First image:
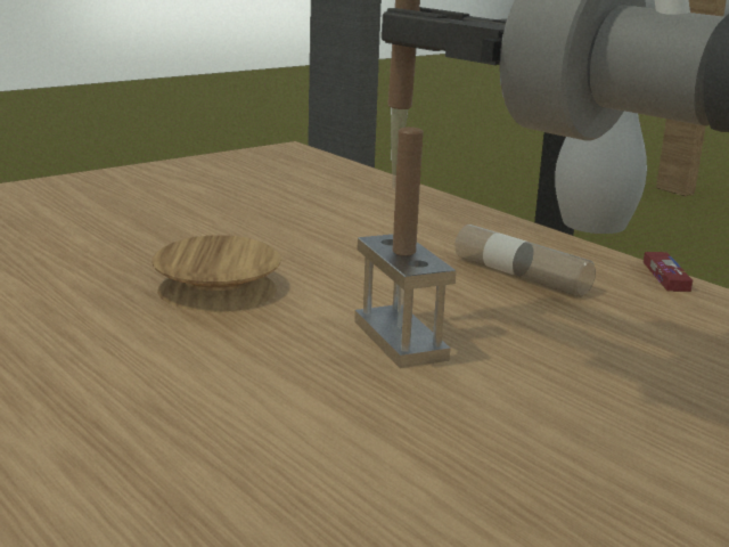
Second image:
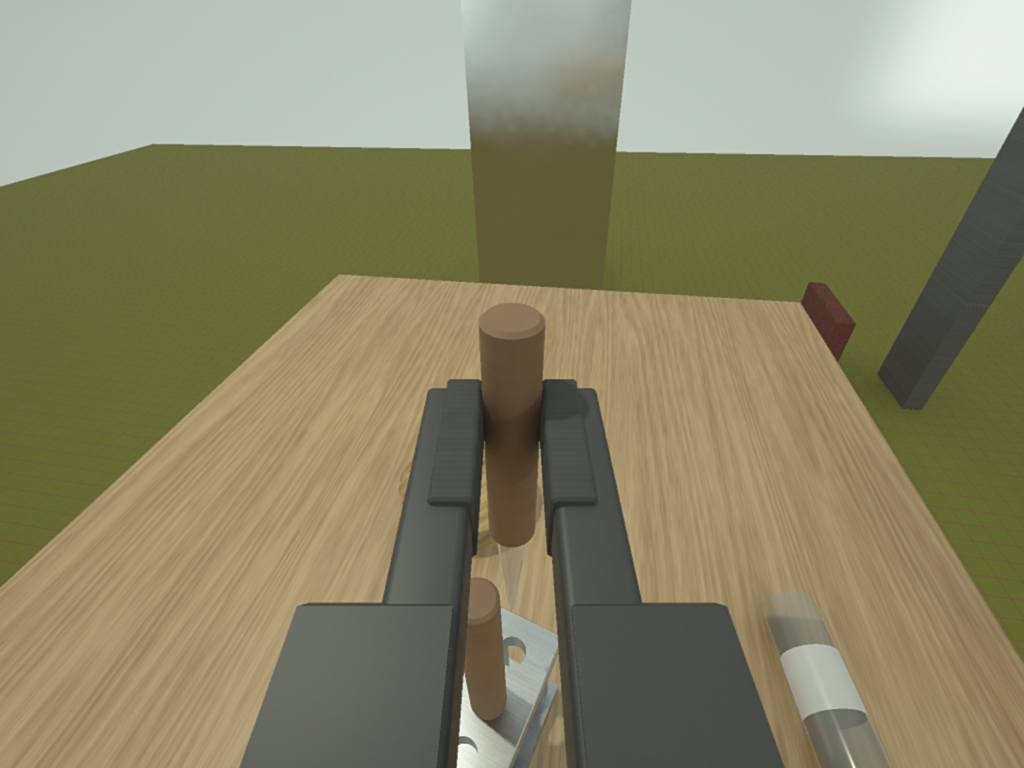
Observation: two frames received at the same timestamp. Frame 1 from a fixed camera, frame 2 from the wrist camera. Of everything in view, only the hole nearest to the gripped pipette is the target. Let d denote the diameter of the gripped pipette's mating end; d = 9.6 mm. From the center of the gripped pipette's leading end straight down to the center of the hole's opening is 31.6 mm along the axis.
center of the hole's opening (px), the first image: (390, 242)
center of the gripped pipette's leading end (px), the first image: (393, 188)
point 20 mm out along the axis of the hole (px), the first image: (392, 208)
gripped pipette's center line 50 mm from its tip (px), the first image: (400, 98)
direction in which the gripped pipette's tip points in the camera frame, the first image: [-0.06, 0.93, 0.35]
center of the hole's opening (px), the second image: (511, 651)
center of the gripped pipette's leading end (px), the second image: (511, 608)
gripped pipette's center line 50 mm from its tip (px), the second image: (511, 519)
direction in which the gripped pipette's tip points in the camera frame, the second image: [0.00, 0.78, 0.62]
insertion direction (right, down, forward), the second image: [0.02, 0.79, 0.61]
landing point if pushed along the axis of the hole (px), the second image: (513, 650)
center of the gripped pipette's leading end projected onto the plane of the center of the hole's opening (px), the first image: (391, 241)

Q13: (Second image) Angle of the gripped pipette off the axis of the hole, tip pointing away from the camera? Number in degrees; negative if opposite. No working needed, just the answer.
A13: 1.0

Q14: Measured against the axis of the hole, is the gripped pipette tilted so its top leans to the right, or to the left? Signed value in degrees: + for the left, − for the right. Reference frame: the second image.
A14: -1.2

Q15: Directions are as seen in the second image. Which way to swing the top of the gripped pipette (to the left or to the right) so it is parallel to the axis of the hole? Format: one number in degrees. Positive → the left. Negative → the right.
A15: 1.2
